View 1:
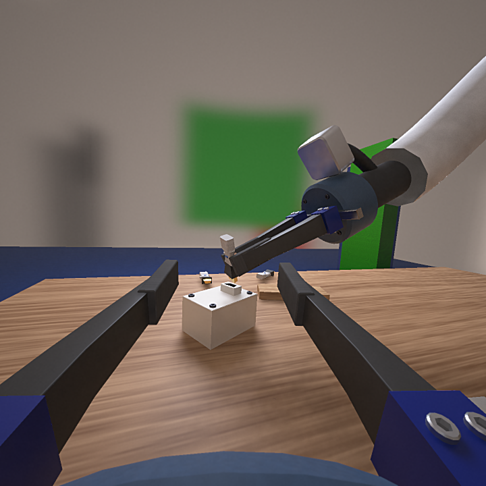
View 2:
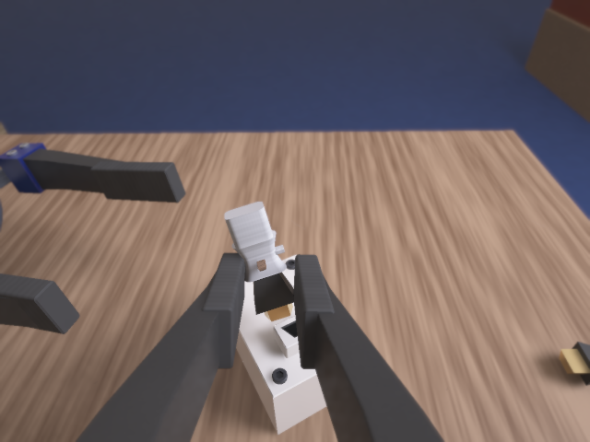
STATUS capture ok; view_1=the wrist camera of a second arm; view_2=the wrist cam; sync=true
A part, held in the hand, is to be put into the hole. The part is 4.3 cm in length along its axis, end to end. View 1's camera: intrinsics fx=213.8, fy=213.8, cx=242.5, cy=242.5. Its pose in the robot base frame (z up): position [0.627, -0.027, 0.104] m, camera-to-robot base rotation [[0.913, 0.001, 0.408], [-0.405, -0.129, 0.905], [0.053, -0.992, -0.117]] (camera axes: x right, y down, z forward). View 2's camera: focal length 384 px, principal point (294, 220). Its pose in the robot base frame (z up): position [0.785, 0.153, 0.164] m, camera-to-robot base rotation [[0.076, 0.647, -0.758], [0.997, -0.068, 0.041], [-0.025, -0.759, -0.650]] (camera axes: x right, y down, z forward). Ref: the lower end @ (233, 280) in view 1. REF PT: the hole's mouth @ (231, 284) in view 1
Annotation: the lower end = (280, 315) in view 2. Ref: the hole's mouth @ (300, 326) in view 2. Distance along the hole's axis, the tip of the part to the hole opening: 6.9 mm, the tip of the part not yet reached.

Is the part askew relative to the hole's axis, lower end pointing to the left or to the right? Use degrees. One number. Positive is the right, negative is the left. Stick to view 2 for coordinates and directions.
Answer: 12

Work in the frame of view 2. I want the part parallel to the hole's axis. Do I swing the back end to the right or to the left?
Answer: Right

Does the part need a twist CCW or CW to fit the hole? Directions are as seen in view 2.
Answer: It needs a 16° twist CCW.

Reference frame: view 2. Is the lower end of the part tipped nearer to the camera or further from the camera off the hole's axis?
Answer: Nearer

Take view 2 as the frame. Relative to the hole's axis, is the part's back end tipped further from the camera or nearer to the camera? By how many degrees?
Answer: 16 deg further

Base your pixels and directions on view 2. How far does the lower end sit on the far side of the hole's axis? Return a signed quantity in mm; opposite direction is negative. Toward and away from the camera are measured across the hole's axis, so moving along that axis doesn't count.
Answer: 0.4

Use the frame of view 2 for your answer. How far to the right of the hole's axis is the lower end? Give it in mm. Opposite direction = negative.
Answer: -7.4

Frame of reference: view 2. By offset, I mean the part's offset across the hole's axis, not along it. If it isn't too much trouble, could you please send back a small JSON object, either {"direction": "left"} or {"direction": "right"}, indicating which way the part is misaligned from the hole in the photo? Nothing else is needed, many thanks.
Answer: {"direction": "left"}

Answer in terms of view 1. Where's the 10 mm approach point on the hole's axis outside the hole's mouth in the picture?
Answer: (231, 274)

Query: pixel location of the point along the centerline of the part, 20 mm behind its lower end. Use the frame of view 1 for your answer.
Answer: (230, 261)

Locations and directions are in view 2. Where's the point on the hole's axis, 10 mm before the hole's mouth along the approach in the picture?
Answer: (300, 310)

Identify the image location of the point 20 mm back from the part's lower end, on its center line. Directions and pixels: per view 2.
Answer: (264, 270)

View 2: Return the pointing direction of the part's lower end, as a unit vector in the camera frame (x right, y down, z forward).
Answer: [0.25, 0.88, 0.41]

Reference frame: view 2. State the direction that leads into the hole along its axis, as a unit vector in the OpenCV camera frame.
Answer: [0.03, 0.76, 0.65]

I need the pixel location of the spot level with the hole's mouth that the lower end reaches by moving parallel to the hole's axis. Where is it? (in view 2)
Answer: (281, 326)

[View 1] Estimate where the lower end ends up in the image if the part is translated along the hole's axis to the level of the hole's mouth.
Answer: (233, 287)

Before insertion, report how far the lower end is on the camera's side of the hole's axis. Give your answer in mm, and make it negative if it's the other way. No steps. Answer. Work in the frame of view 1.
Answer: 7.1

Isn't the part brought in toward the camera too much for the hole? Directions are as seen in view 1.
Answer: Yes
